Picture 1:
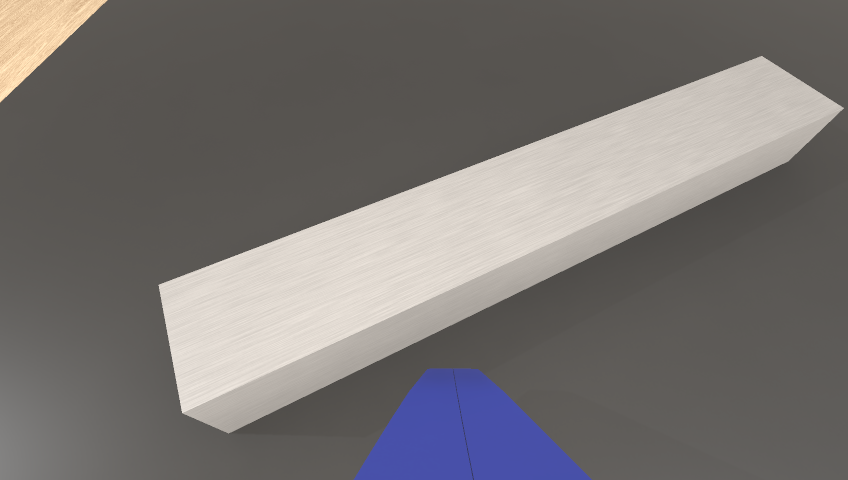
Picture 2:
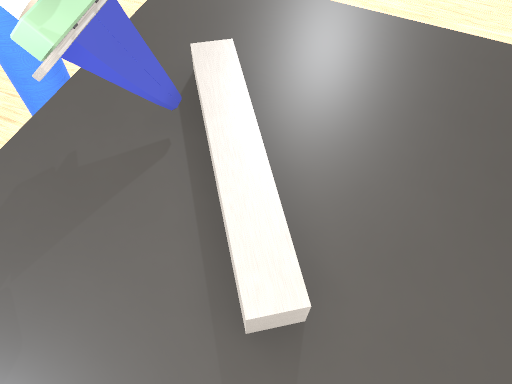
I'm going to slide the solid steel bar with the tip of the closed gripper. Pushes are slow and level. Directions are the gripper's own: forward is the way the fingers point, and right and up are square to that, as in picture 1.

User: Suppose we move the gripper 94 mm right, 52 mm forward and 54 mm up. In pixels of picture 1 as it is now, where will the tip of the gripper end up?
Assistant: (682, 186)

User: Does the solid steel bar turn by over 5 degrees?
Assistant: No
